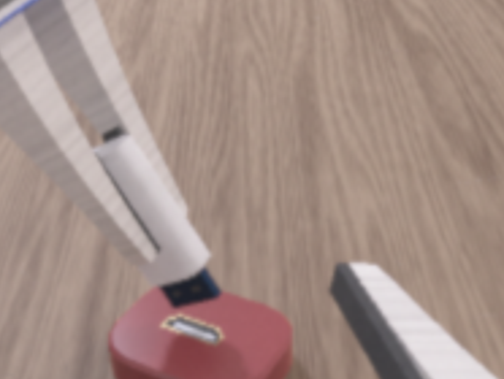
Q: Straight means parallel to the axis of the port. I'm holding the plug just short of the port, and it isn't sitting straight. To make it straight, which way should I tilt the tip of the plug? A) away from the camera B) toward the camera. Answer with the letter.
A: A
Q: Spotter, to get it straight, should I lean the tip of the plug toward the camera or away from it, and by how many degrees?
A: Away from the camera, 13.1°
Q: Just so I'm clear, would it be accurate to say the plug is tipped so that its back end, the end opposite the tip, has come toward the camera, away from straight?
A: No
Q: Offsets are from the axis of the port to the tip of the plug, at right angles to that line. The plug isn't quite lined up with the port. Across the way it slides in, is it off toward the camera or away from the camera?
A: away
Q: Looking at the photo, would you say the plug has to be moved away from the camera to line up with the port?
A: No
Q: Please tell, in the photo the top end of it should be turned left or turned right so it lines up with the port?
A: right
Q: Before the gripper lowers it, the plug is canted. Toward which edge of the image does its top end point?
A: Left
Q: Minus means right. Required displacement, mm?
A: 1.7 mm
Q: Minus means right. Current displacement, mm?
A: -1.7 mm
